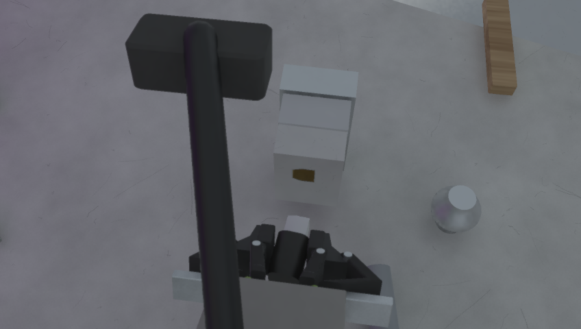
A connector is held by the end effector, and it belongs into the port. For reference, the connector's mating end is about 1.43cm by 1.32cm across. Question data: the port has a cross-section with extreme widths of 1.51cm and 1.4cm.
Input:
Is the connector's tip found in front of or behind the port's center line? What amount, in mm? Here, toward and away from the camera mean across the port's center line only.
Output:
1.9 mm in front
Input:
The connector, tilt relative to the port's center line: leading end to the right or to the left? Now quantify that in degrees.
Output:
5.7° right
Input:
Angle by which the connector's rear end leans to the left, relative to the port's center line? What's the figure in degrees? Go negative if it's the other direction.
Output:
5.7
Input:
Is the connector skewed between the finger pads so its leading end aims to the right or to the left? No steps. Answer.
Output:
Right
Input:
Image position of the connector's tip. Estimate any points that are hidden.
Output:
[298, 221]
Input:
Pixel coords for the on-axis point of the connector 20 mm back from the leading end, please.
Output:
[290, 251]
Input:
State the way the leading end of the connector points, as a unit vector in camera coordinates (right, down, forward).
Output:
[0.23, -0.82, 0.53]
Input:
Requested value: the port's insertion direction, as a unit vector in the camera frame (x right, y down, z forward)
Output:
[0.14, -0.85, 0.51]
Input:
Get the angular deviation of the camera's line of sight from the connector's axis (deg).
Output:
63.4
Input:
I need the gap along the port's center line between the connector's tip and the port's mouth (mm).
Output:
33.3
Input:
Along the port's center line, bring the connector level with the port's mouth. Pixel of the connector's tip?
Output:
[305, 173]
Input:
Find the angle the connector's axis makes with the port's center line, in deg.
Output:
5.9
